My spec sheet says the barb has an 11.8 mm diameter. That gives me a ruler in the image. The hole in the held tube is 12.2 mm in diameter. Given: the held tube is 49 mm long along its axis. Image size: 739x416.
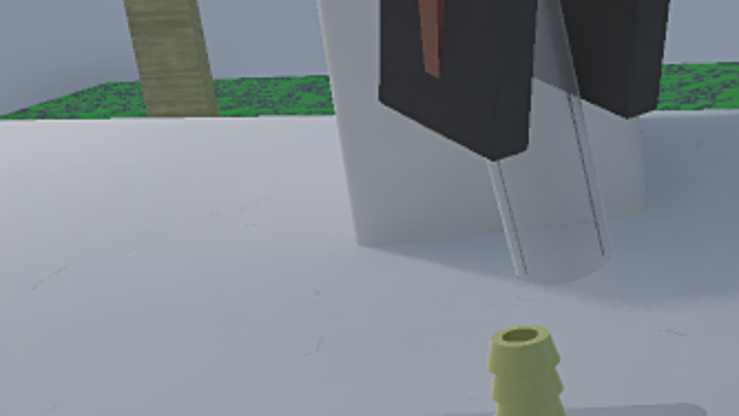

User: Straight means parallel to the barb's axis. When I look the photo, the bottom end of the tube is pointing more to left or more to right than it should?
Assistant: right
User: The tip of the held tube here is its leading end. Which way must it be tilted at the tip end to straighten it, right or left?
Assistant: left
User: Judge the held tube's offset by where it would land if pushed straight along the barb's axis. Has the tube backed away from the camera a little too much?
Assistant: No
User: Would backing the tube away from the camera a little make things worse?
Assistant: No
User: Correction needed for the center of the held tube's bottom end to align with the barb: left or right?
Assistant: left
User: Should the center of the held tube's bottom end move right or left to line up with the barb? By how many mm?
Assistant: 8 mm left
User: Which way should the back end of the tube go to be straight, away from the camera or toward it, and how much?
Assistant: Away from the camera, 12 degrees.
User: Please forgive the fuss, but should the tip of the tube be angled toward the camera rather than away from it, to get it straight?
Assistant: Yes
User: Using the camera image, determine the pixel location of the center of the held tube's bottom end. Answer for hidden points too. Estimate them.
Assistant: x=563, y=259
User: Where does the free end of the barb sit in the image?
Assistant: x=520, y=335
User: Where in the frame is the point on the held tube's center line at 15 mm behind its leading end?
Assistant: x=543, y=172
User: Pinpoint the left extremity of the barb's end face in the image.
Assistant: x=491, y=338
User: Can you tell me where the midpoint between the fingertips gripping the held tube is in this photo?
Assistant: x=518, y=106
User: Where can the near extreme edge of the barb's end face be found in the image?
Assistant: x=521, y=345
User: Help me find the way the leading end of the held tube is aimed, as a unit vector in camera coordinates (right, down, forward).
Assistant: [0.24, 0.81, 0.54]
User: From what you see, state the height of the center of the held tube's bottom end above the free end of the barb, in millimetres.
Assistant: 13
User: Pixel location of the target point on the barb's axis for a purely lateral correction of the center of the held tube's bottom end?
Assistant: x=511, y=259
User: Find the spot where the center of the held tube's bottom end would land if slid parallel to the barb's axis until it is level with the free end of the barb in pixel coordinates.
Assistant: x=571, y=337
